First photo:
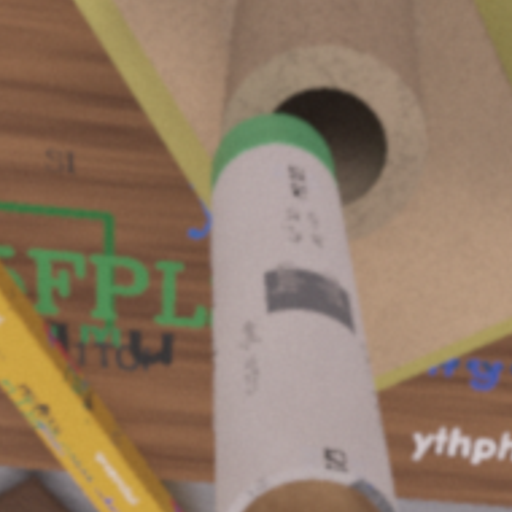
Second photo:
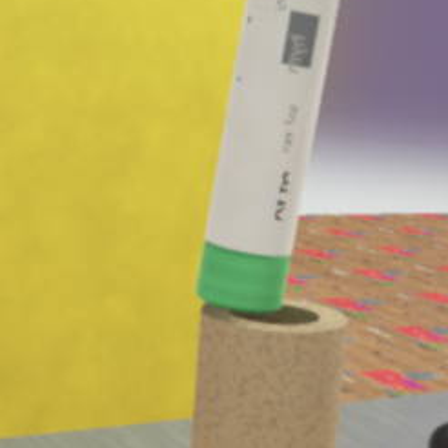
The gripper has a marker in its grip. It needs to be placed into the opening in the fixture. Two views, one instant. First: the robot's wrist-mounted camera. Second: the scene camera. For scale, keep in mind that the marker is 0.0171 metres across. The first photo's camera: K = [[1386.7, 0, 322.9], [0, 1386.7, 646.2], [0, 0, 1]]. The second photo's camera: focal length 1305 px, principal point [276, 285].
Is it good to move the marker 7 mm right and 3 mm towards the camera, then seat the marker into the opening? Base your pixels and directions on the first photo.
Not yet. Swing the marker's back end 4 degrees left and 4 degrees away from the camera, pivoting on its leading end. Then make that move, and guide it straight in.
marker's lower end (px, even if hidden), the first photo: [272, 172]
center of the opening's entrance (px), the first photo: [323, 150]
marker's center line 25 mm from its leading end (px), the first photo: [280, 252]
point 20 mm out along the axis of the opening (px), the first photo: [323, 222]
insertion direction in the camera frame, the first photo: [0.00, -0.71, 0.70]
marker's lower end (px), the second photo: [237, 303]
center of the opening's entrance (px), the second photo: [274, 313]
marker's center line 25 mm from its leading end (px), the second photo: [260, 178]
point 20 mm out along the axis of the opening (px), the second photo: [283, 212]
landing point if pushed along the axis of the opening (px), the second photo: [237, 308]
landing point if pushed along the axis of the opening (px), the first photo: [272, 169]
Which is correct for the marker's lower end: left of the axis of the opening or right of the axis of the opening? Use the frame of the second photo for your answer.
left
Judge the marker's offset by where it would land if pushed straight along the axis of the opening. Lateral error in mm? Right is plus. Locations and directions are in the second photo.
-7 mm
